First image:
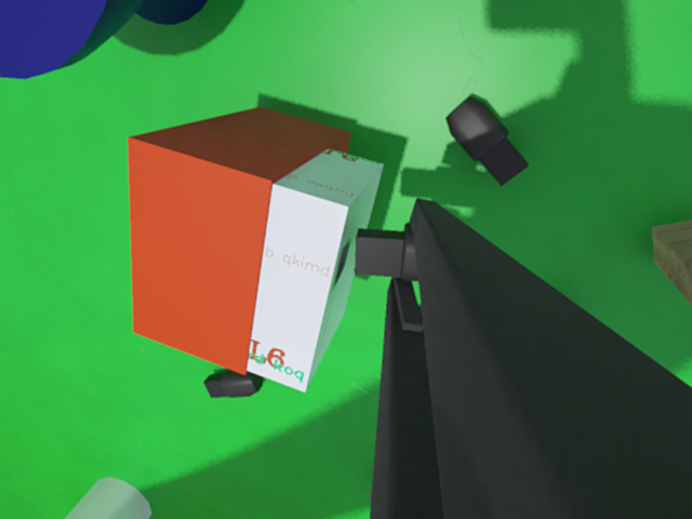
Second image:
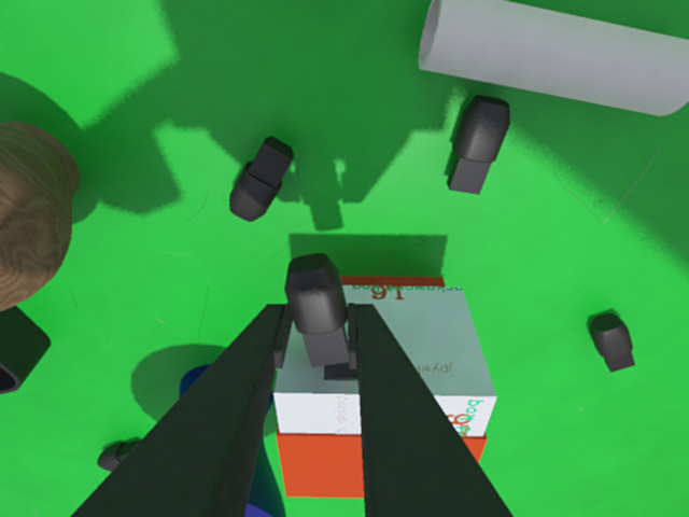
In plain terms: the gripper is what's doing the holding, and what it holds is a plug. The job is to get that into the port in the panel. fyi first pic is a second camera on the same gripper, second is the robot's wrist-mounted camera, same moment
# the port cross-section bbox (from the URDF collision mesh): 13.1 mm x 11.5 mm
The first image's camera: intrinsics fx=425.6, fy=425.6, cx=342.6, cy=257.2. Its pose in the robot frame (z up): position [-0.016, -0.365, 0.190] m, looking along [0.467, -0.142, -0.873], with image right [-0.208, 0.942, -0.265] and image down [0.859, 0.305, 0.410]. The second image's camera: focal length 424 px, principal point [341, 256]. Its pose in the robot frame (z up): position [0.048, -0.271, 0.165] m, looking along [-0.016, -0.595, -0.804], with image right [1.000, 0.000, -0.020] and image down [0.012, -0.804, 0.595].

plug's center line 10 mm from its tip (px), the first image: [389, 250]
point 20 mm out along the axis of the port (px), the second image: [348, 320]
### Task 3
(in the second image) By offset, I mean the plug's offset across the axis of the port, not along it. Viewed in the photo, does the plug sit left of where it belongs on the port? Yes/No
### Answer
Yes
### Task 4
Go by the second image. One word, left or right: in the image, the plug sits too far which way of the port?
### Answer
left
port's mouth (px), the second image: [347, 363]
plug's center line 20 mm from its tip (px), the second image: [318, 304]
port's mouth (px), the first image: [342, 261]
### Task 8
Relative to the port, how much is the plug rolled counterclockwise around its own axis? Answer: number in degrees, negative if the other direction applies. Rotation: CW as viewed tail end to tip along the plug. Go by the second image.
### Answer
1
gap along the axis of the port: 3.2 mm
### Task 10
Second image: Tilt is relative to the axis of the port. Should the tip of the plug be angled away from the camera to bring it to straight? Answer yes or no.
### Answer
yes
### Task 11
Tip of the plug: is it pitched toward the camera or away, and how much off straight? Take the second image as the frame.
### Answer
Toward, 9°
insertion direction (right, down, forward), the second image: [0.00, 0.80, 0.60]
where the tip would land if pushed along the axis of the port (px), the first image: [347, 245]
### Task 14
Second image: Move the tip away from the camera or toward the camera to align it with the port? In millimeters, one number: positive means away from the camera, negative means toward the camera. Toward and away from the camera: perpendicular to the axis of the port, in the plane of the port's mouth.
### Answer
-1.5
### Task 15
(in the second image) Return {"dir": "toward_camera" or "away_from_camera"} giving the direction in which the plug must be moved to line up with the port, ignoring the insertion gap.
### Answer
{"dir": "toward_camera"}
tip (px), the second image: [331, 353]
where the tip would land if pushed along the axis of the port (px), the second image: [331, 360]
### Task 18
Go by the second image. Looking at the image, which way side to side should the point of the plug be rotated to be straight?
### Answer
Left
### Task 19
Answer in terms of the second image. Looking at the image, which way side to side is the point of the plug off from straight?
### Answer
Right
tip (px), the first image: [356, 248]
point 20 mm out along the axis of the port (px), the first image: [403, 281]
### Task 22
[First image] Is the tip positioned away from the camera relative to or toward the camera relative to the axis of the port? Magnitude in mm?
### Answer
toward, 1.3 mm
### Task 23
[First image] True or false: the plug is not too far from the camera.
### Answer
True
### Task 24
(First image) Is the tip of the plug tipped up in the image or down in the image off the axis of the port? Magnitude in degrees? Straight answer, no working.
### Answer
down, 14°
